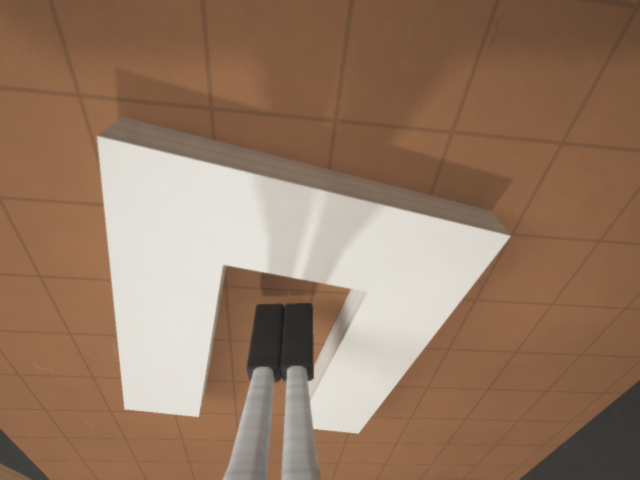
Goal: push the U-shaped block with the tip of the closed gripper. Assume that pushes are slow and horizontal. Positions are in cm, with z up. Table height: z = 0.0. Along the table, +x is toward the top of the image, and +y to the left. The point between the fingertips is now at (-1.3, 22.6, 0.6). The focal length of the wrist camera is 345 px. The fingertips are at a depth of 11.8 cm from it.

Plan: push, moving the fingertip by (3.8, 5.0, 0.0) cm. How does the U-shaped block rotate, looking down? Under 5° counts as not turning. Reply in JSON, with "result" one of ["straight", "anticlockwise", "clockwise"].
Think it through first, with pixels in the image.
The push goes from (285, 310) to (91, 221).
In the image, it goes mostly left.
The center of mass is at (282, 313).
The push's line passes through the center of mass.
Pushing left, through the center of mass, slides it with almost no turn.
Answer: {"result": "straight"}

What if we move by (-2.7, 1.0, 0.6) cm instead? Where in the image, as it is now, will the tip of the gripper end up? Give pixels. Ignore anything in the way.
(261, 373)

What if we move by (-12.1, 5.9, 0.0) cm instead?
(191, 459)

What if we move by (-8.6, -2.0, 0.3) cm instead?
(337, 431)

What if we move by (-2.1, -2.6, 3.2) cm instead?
(368, 435)
